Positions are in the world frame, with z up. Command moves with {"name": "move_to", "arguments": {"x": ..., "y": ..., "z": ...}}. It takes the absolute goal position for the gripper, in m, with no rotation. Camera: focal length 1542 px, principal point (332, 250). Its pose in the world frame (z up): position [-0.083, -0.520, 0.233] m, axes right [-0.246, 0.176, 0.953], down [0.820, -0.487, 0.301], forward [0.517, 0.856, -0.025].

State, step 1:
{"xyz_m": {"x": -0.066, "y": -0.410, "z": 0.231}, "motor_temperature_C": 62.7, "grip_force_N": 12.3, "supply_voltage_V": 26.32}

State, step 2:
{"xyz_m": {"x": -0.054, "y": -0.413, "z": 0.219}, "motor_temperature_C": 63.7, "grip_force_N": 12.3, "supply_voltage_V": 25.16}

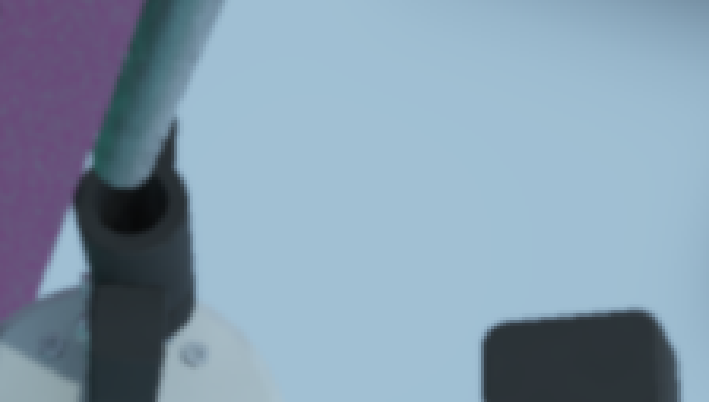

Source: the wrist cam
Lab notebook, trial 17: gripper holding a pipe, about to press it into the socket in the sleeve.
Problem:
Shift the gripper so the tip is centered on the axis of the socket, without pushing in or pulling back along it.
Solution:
{"name": "move_to", "arguments": {"x": -0.055, "y": -0.411, "z": 0.218}}
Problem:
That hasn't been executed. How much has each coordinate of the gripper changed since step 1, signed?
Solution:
{"x": 0.012, "y": -0.003, "z": -0.012}
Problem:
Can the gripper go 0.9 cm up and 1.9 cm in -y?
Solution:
{"name": "move_to", "arguments": {"x": -0.054, "y": -0.432, "z": 0.228}}
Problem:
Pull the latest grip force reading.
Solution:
12.3 N
